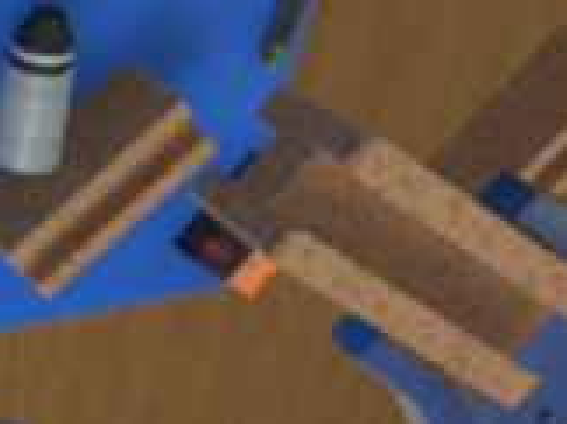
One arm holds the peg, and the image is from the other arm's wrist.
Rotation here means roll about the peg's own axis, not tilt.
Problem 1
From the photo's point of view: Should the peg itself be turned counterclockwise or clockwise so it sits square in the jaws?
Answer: Clockwise
